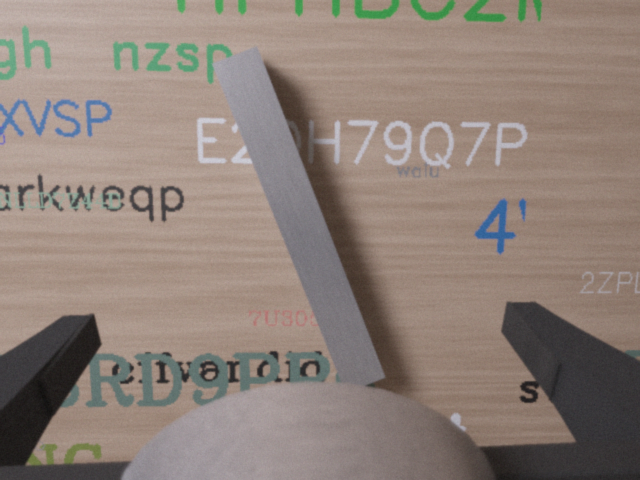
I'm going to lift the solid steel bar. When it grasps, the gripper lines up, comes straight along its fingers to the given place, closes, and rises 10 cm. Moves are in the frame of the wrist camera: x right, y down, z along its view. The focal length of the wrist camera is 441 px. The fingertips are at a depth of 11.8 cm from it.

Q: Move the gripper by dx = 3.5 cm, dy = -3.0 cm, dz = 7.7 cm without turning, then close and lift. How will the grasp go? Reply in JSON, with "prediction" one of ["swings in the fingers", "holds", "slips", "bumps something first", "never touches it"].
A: {"prediction": "holds"}

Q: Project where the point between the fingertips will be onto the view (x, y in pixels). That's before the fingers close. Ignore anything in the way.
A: [389, 221]
